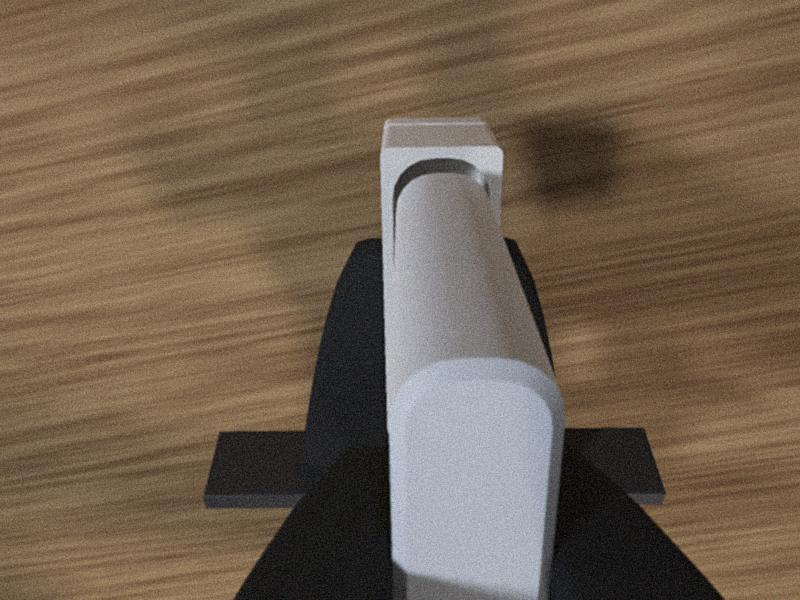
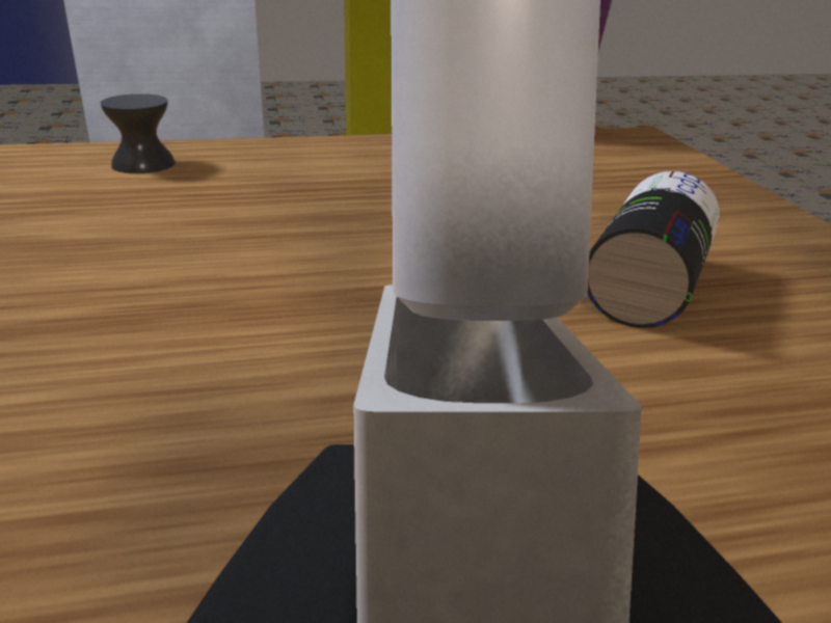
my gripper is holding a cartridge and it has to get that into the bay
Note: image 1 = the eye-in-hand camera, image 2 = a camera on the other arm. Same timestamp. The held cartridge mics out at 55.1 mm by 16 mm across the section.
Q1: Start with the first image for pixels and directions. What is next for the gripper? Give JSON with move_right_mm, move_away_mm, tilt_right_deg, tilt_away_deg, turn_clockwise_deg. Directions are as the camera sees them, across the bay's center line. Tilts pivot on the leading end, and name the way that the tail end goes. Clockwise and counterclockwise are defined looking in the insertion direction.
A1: {"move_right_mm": 0.0, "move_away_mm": 0.0, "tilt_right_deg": 0, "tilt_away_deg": 0, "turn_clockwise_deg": 0}
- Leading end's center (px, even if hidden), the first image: (441,318)
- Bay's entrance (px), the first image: (440,304)
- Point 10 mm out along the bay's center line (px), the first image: (442,328)
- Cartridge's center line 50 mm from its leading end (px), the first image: (461,499)
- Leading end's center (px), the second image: (470,273)
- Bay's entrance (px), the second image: (469,325)
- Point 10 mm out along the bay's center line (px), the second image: (471,236)
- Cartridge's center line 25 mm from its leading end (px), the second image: (473,37)
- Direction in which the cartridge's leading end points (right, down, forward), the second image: [0.00, 0.98, 0.19]
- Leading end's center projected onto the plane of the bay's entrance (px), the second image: (469,325)
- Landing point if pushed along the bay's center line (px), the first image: (440,304)
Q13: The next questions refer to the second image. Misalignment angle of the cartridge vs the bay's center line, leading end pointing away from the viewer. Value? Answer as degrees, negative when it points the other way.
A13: 0.0
